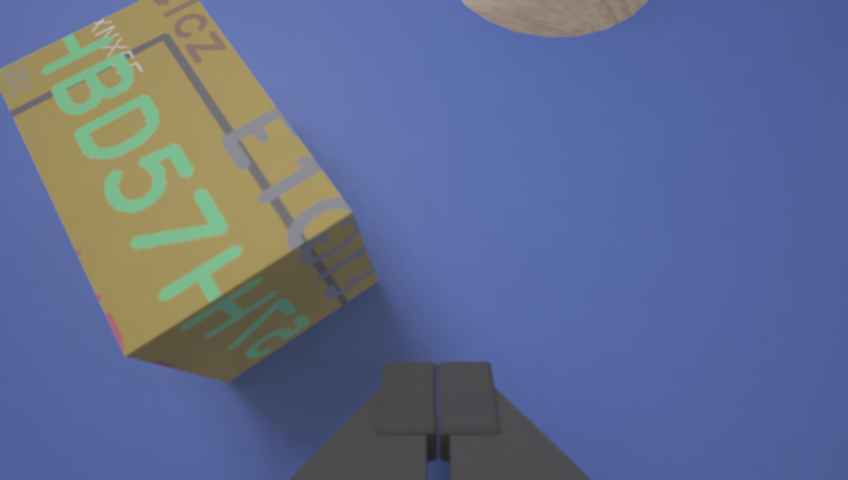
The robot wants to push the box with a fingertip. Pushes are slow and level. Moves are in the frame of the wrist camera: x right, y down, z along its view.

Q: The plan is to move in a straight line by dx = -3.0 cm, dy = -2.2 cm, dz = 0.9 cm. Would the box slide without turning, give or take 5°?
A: Yes.

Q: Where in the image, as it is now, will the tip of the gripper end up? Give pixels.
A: [292, 258]

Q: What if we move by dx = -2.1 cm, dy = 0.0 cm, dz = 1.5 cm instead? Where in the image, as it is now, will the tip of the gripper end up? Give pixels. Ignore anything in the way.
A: [339, 355]
